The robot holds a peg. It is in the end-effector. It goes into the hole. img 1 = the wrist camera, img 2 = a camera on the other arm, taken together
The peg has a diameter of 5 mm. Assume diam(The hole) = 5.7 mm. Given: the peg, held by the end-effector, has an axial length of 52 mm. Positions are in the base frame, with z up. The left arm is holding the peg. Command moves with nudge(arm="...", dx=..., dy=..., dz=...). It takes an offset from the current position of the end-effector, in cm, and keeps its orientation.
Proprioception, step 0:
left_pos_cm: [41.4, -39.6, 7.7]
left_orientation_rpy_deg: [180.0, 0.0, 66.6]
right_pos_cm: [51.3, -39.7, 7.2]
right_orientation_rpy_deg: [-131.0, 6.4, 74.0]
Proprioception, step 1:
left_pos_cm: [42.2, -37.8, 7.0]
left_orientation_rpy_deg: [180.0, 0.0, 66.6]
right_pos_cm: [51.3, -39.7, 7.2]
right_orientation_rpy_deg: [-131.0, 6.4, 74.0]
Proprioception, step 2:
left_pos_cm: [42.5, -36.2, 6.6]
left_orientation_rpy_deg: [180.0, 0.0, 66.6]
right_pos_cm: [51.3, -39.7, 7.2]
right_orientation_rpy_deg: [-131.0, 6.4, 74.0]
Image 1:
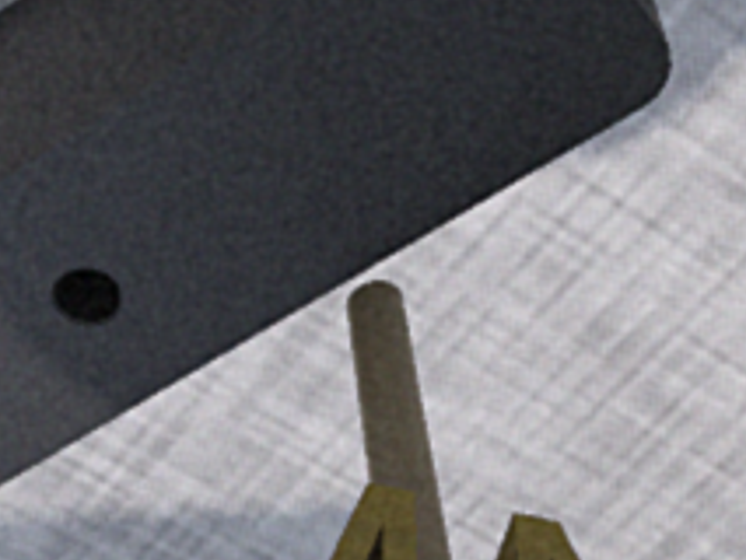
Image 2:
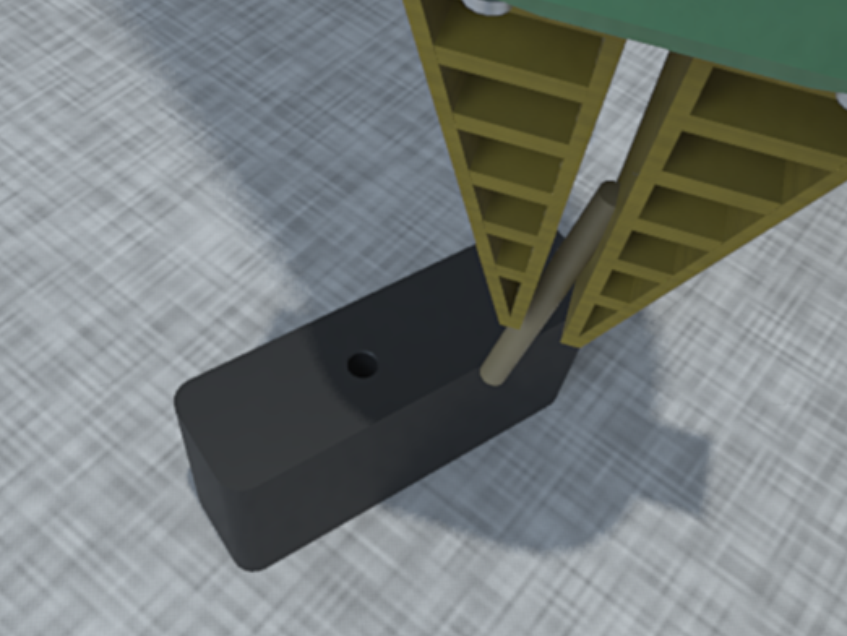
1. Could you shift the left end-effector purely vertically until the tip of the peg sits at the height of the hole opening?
nudge(arm="left", dx=0.0, dy=0.0, dz=-0.1)
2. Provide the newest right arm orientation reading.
[-131.0, 6.4, 74.0]
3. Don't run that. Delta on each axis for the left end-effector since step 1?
[0.3, 1.6, -0.4]
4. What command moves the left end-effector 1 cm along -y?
nudge(arm="left", dx=0.0, dy=-1.0, dz=0.0)
